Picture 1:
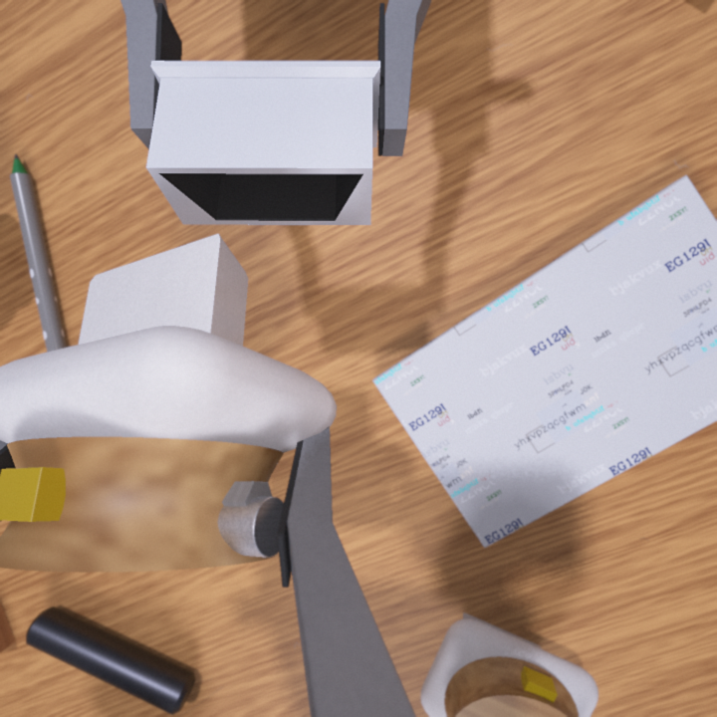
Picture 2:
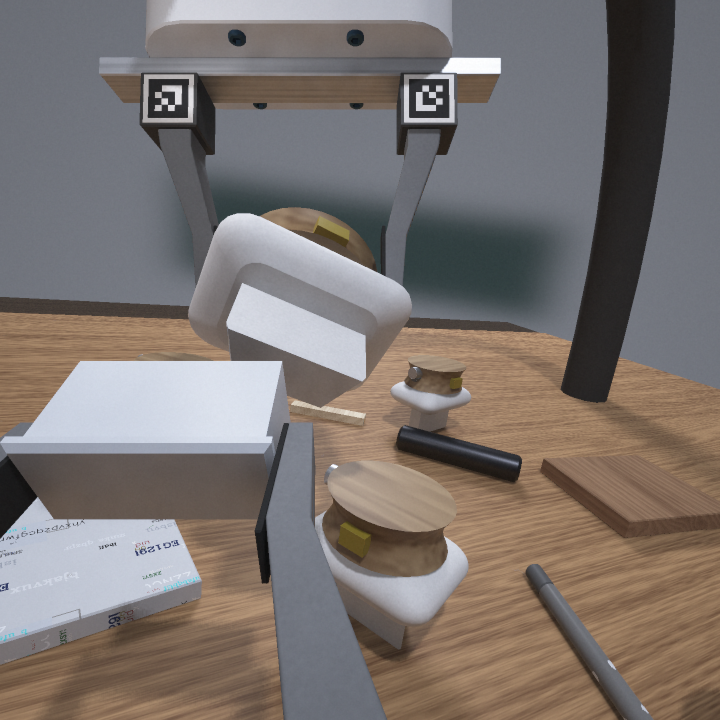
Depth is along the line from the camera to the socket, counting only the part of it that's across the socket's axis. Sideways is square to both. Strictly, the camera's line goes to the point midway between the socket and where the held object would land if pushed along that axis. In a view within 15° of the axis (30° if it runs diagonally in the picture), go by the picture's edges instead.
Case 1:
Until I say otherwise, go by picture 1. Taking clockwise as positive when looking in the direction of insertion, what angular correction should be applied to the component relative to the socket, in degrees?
28°
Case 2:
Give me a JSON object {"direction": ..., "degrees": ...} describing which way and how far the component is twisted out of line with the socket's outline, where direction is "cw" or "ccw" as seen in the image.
{"direction": "ccw", "degrees": 28}
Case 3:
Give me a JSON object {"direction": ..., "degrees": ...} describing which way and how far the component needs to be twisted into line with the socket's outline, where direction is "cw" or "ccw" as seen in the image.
{"direction": "cw", "degrees": 28}
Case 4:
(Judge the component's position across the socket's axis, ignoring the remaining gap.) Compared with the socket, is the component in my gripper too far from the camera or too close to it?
It's too far from the camera.
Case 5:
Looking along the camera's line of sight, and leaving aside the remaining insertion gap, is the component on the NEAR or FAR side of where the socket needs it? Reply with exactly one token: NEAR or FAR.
FAR
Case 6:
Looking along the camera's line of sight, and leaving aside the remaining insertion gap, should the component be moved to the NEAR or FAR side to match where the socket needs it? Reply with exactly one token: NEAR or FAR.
NEAR
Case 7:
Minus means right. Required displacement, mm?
-15.7 mm
